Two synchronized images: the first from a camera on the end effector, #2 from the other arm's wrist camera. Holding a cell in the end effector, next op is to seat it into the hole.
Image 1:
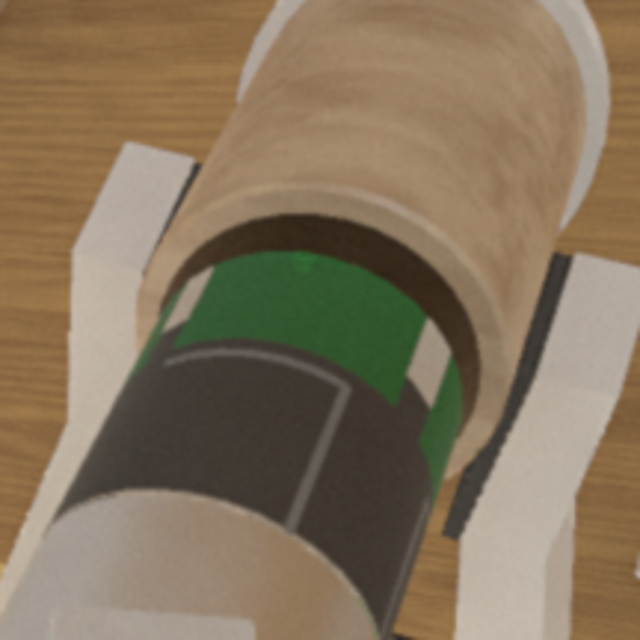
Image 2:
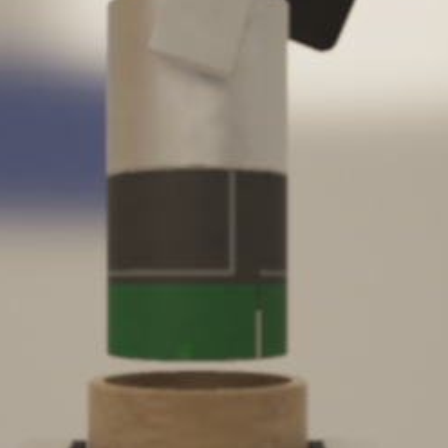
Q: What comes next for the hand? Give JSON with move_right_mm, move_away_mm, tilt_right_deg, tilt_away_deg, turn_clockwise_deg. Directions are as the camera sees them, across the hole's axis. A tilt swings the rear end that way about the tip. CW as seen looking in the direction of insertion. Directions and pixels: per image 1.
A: {"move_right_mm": 0.0, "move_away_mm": 0.0, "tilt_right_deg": 0, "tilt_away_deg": 0, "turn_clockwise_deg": 0}
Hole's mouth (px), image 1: (311, 368)
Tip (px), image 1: (299, 395)
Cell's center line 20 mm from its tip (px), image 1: (223, 573)
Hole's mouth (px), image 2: (197, 379)
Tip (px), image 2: (197, 355)
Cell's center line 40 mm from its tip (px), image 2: (197, 76)
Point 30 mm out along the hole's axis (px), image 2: (197, 170)
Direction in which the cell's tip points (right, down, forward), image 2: [0.00, 1.00, 0.00]
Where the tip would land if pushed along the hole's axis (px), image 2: (197, 379)
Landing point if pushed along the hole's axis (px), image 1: (311, 368)
